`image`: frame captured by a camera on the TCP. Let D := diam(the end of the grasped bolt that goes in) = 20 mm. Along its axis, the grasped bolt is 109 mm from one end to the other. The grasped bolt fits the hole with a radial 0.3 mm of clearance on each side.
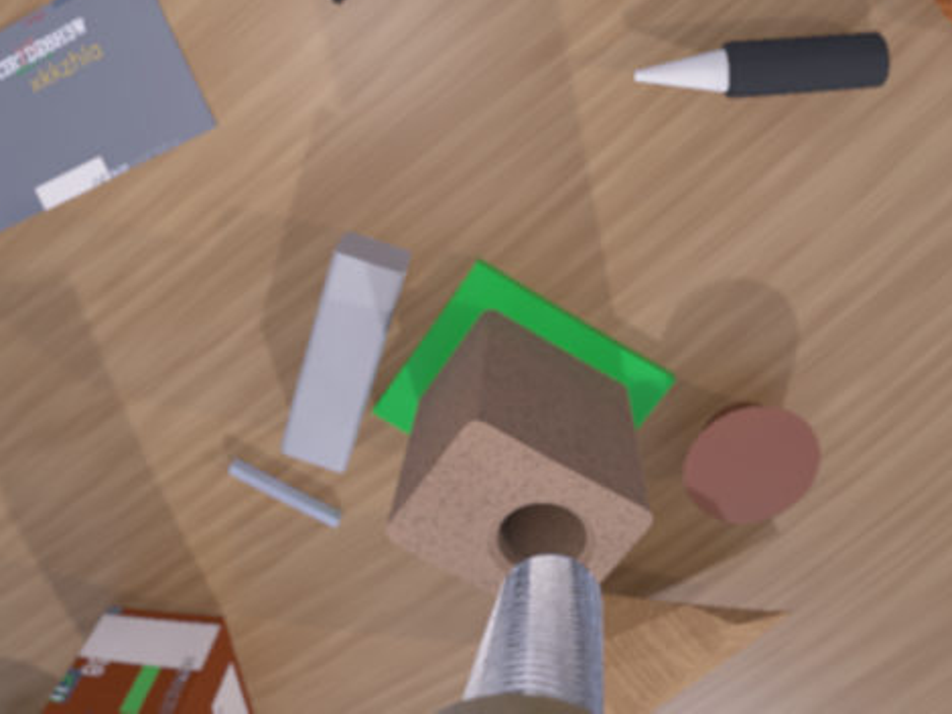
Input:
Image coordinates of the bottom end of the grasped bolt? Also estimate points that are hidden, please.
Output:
[550, 597]
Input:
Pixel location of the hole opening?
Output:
[541, 543]
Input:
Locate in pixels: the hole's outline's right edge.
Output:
[587, 542]
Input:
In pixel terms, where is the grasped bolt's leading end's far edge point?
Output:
[550, 637]
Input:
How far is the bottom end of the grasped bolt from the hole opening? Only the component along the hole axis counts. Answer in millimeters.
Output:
30.7 mm
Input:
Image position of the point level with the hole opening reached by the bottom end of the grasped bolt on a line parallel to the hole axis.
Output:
[549, 516]
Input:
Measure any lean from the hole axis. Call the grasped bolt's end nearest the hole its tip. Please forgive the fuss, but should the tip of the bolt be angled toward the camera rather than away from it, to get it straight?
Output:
Yes
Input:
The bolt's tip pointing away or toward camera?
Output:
away
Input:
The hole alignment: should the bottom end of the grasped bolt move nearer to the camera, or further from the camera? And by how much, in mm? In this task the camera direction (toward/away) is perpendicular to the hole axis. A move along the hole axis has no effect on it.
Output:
7.7 mm further
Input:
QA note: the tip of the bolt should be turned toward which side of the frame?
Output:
Left
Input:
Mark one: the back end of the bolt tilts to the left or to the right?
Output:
left
